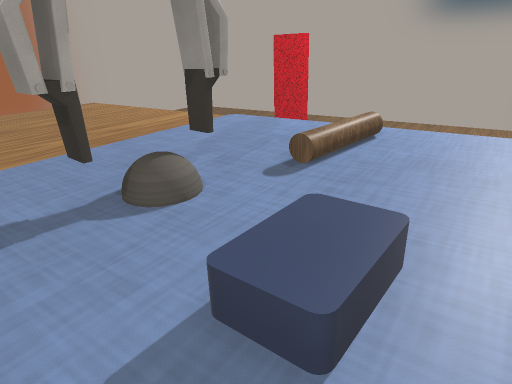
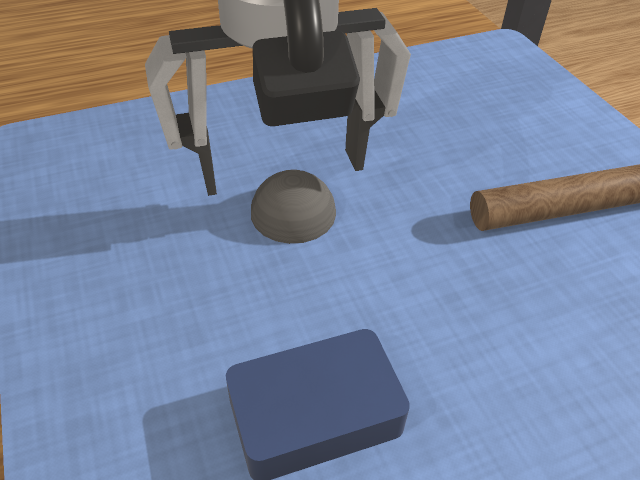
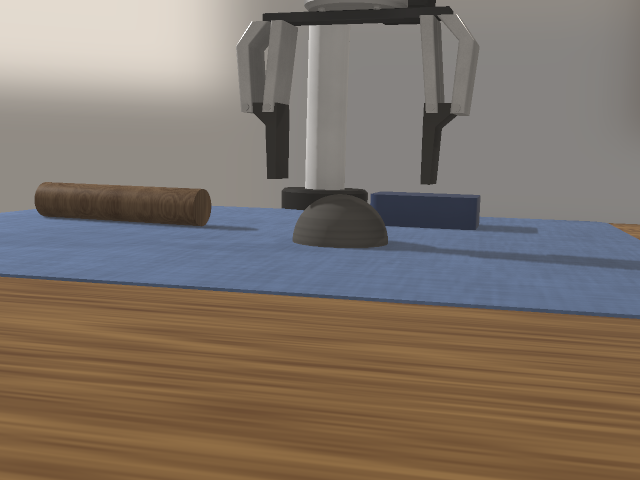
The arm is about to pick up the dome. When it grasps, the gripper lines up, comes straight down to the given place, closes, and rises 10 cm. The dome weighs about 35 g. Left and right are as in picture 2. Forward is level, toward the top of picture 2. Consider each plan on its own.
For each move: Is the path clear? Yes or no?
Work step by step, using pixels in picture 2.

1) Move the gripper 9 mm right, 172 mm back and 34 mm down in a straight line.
Path of the gripper's tip: [283, 171] to [289, 438]
Height above the table: 39 mm to 5 mm
After 123 mm, a finger hits the bar of soap at [372, 342].
Answer: No

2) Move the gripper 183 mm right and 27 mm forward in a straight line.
Path of the gripper's tip: [283, 171] to [545, 150]
Height above the table: 39 mm to 39 mm
Nothing is in the way.
Answer: Yes

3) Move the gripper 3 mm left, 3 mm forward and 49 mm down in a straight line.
Path of the gripper's tip: [283, 171] to [280, 220]
Height above the table: 39 mm to -10 mm
After 40 mm, a finger hits the table at [218, 234].
Answer: No

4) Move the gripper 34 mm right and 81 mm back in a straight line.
Path of the gripper's tip: [283, 171] to [337, 263]
Height above the table: 39 mm to 39 mm
Nothing is in the way.
Answer: Yes

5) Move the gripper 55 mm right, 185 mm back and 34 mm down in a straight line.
Path of the gripper's tip: [283, 171] to [379, 464]
Height above the table: 39 mm to 5 mm
After 120 mm, a finger hits the bar of soap at [257, 358].
Answer: No
